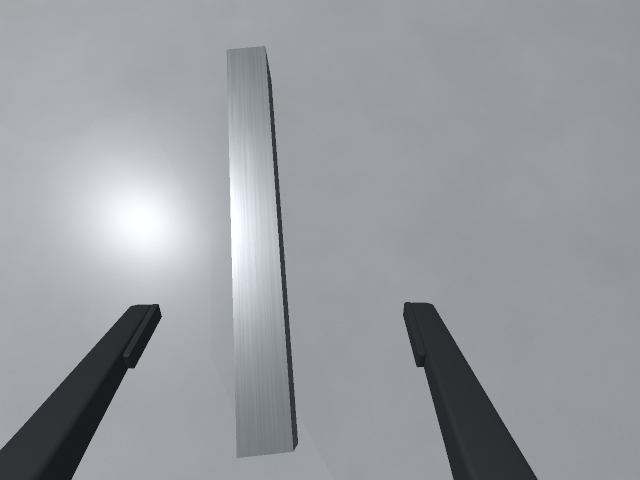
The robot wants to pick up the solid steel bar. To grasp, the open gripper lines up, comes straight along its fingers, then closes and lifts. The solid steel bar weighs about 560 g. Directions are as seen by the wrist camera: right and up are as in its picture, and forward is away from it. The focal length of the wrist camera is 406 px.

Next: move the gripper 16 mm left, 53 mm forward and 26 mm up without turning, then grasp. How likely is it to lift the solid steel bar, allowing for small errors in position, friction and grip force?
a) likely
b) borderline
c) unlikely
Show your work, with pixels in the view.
Open fingertips: (173, 219) and (333, 218)
Their height above the table: 25 mm
Way in: clear.
Between the pads: nothing. They close 1 mm to the side of it.
Answer: c
